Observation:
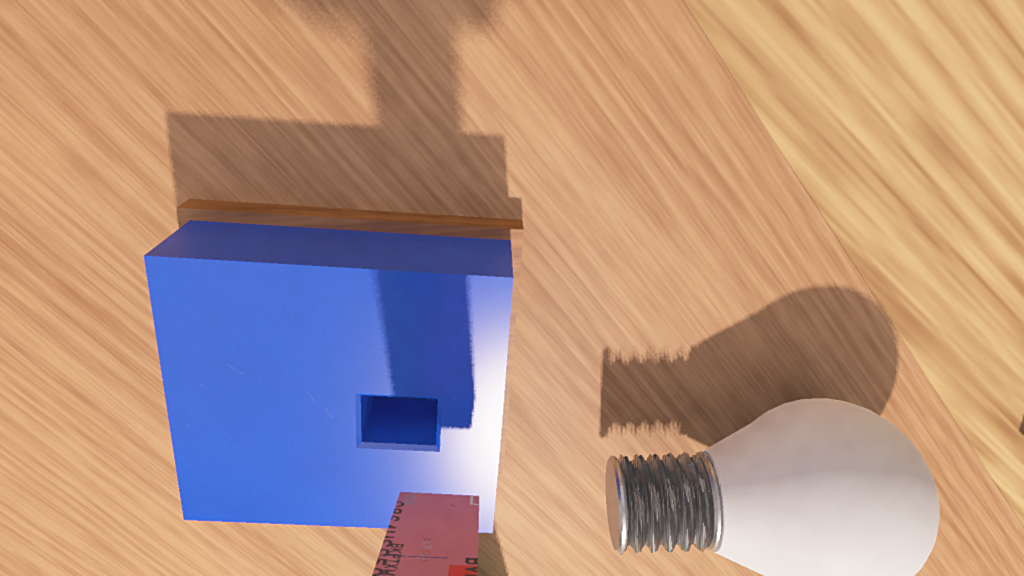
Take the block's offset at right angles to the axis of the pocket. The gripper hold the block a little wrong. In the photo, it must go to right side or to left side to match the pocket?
Left side
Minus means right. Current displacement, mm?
-12.5 mm
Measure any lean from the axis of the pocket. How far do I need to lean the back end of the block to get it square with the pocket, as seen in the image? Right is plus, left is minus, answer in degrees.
3°
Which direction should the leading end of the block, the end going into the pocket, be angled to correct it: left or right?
left
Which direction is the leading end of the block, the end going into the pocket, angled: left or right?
right
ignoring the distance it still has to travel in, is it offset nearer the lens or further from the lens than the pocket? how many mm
further from the lens, 9.7 mm
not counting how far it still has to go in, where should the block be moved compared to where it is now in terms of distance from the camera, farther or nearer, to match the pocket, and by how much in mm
nearer, 9.7 mm
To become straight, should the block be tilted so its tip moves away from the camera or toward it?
It should be tilted so its tip moves toward the camera.
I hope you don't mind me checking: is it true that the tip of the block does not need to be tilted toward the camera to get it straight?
No
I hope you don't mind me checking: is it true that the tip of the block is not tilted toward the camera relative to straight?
Yes
